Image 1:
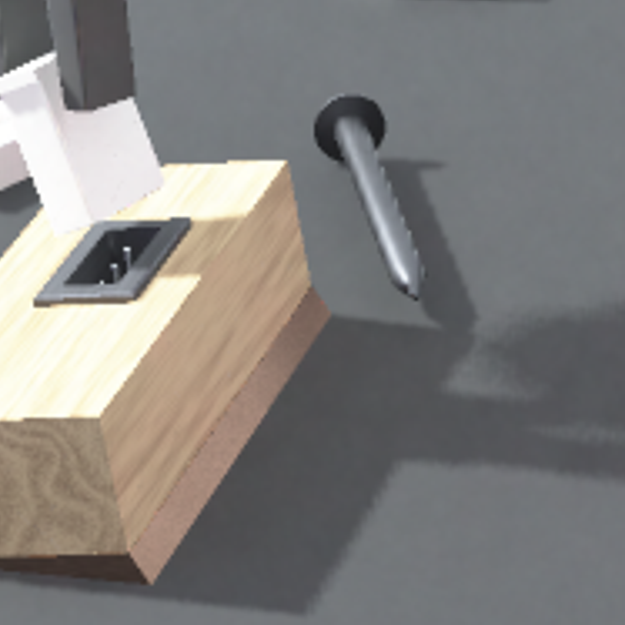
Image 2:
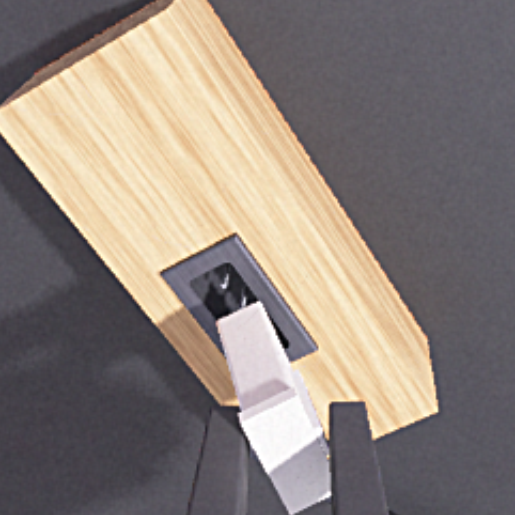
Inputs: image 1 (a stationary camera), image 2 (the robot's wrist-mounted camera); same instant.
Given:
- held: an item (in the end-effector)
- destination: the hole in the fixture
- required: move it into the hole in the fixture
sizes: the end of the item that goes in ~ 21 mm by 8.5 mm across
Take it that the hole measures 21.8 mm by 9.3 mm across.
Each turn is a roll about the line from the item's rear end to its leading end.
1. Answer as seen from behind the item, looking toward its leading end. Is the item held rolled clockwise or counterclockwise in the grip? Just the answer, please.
Counterclockwise
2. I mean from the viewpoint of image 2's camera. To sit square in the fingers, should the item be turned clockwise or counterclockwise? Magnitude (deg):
18° clockwise
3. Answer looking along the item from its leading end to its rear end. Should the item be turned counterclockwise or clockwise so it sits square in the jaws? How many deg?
18° counterclockwise
